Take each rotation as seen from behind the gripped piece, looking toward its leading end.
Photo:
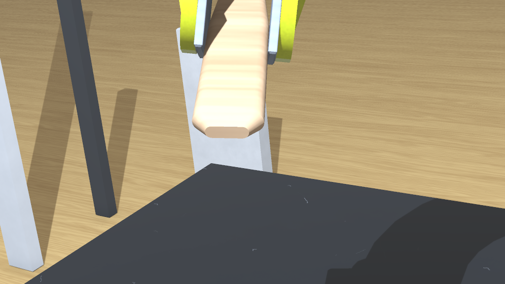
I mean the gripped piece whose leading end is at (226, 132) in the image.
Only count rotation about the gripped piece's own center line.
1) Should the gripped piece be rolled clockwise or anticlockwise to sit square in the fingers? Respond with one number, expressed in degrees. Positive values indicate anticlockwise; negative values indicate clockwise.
5
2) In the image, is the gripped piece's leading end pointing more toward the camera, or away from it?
Toward
